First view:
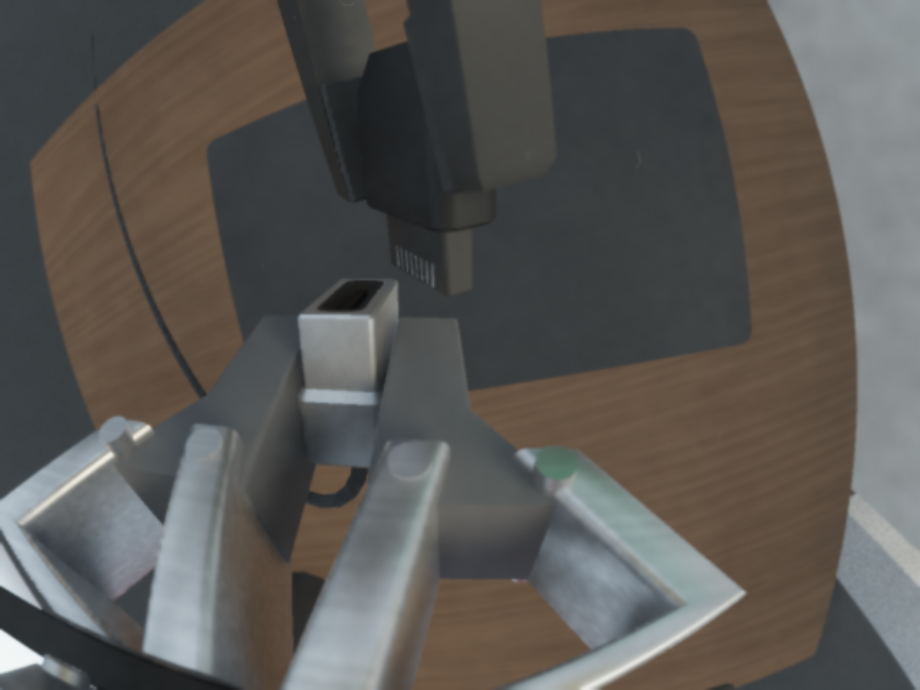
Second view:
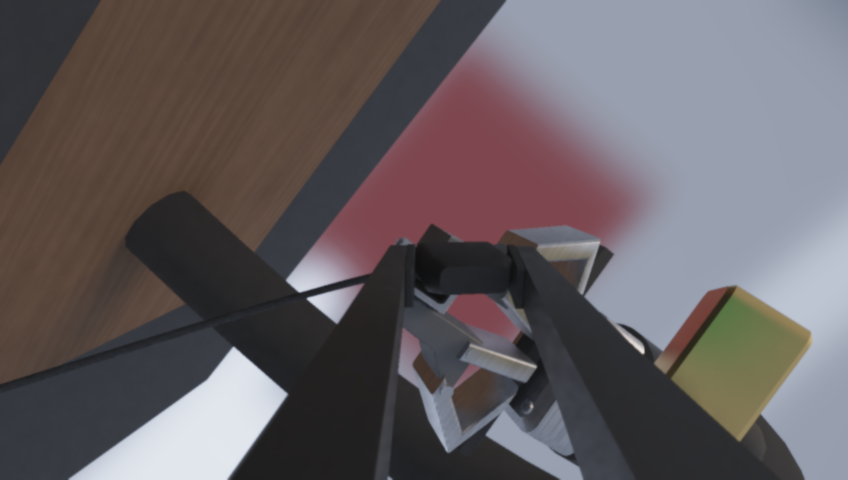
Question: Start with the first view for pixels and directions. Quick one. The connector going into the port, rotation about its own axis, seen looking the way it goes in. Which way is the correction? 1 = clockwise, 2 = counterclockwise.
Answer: 1
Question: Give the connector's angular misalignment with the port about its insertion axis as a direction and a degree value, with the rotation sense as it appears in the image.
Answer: anticlockwise 35 deg
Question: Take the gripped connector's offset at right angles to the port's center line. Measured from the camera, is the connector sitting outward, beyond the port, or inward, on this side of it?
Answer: Inward
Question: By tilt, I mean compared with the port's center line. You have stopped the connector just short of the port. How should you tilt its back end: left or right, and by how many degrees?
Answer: Right, 5°
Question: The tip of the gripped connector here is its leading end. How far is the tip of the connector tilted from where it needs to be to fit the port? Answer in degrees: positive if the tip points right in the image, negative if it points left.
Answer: +5°
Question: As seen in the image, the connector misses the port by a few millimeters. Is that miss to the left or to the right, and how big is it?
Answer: To the right, 11.6 mm
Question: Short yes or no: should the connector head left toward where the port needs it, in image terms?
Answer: Yes
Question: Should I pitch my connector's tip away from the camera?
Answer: No.
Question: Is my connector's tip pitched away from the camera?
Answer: Yes.
